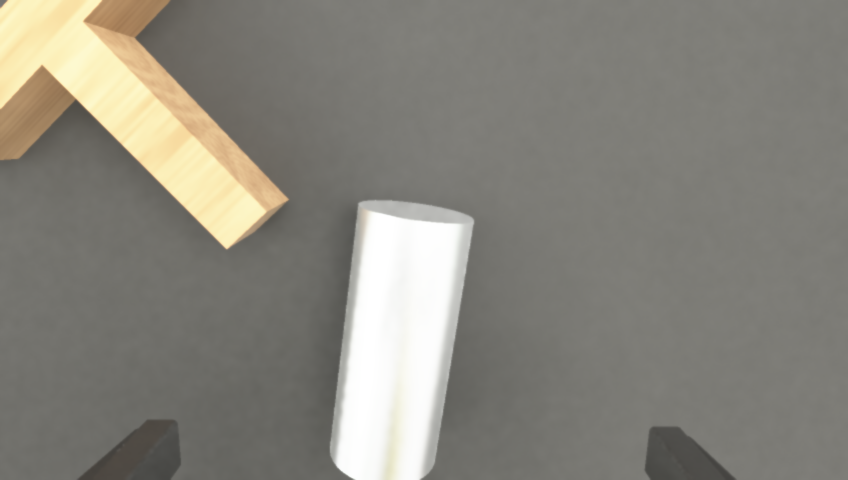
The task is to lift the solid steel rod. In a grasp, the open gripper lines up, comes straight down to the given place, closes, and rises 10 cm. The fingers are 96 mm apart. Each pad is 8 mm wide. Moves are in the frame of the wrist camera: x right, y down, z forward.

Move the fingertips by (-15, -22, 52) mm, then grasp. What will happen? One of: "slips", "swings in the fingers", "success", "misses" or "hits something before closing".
success
